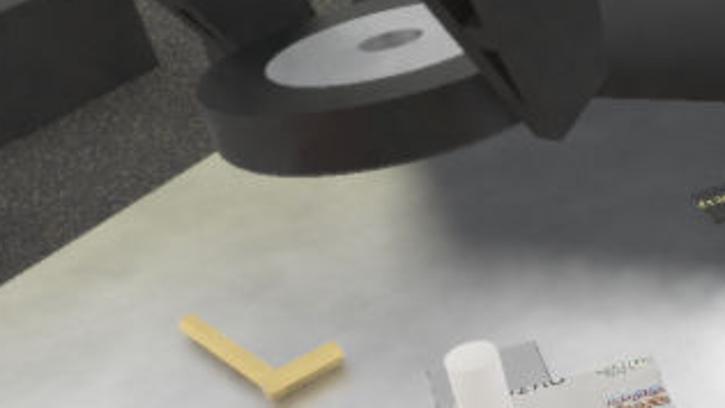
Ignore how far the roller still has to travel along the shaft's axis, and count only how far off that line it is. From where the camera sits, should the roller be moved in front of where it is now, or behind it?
behind
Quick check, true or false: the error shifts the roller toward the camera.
True
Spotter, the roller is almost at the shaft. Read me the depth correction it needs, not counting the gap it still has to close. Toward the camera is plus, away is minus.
-2 mm
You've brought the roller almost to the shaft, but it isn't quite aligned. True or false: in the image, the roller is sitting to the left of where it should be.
False
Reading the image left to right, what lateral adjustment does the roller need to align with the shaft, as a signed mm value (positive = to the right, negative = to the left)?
-2 mm
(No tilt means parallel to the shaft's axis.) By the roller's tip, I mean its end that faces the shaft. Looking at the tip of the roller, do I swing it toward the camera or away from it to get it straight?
Away
